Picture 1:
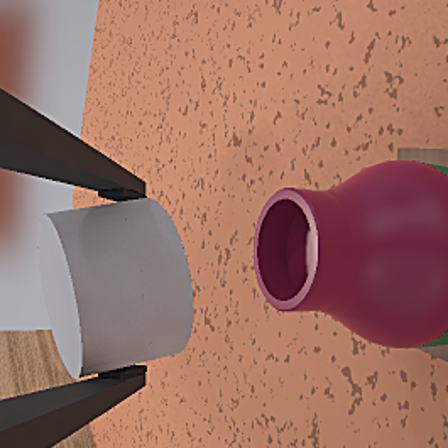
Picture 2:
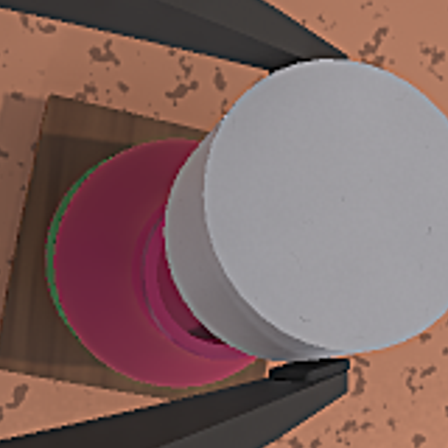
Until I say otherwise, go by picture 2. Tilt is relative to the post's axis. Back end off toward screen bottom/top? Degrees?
Toward screen top, 10.7°
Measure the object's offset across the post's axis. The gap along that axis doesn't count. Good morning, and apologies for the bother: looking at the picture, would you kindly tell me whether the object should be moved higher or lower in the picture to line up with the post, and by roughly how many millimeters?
Lower, by 8.2 mm
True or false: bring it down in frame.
True
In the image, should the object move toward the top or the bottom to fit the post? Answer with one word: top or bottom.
bottom
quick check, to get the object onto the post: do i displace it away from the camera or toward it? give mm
away from the camera, 1.3 mm
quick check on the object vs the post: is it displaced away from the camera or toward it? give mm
toward the camera, 1.3 mm
